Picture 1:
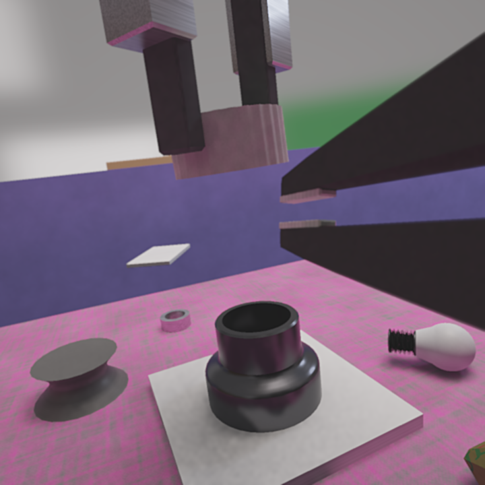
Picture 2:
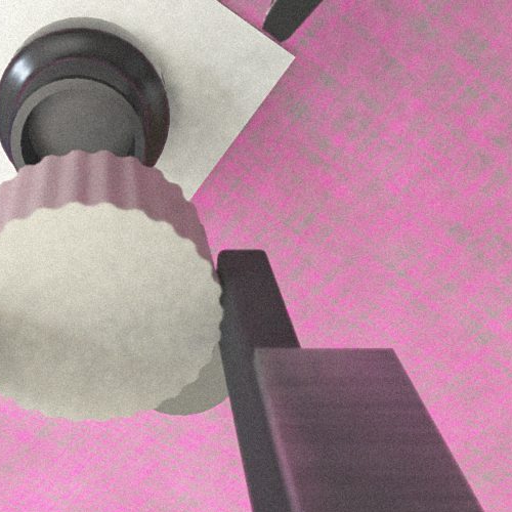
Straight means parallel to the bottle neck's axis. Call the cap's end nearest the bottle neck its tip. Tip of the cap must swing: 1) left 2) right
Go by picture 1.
1

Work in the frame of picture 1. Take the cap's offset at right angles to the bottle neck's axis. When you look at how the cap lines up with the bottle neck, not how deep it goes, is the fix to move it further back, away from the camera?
Yes

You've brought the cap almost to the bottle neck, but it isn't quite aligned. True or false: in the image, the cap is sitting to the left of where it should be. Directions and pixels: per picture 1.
True
